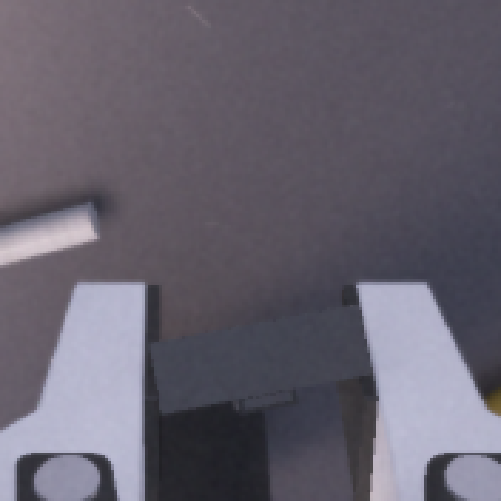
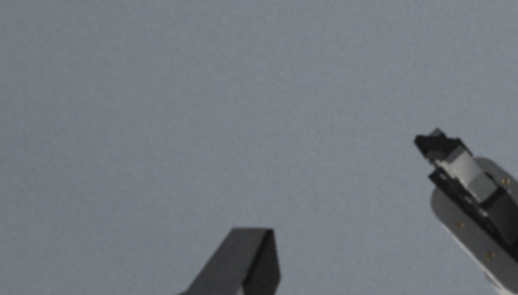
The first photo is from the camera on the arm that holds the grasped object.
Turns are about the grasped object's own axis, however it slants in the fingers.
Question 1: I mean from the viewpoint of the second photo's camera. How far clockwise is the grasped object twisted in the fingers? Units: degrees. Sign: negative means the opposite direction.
10
